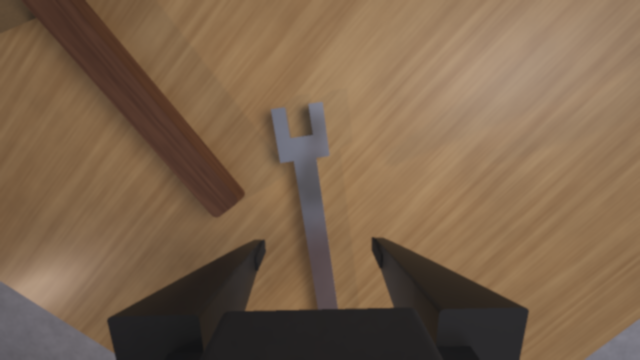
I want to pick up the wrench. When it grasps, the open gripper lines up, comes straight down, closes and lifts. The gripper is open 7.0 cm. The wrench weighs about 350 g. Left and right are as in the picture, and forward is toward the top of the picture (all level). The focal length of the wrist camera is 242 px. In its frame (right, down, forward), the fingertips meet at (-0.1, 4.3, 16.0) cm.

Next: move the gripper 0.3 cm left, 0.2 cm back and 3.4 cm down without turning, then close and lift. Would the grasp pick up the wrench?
No.
